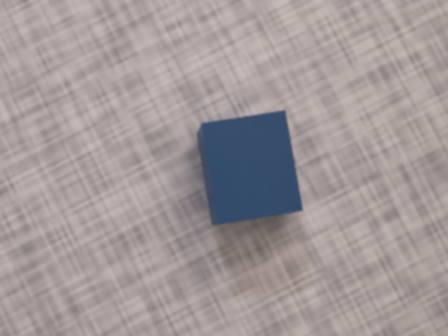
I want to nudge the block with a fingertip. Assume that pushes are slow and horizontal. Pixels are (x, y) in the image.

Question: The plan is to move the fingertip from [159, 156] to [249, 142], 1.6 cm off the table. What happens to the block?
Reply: It slides, and turns clockwise by about 30° (seen from above).
